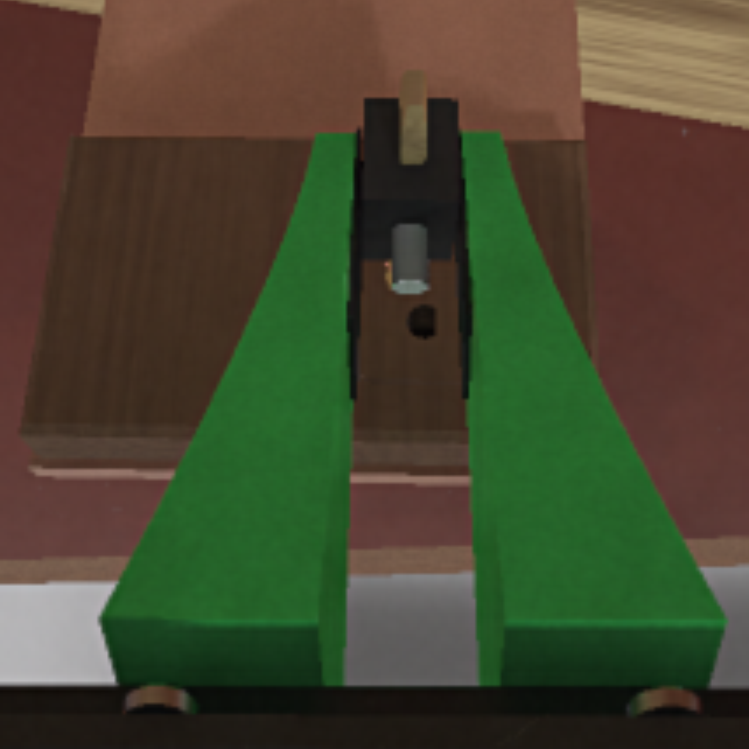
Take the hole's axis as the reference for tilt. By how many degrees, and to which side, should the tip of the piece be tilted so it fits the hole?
2° to the right

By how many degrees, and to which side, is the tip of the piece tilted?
2° to the left

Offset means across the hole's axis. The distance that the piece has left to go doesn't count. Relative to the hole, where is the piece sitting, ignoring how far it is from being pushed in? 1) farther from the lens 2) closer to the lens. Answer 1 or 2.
1

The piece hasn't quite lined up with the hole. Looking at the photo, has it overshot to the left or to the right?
It has overshot to the left.
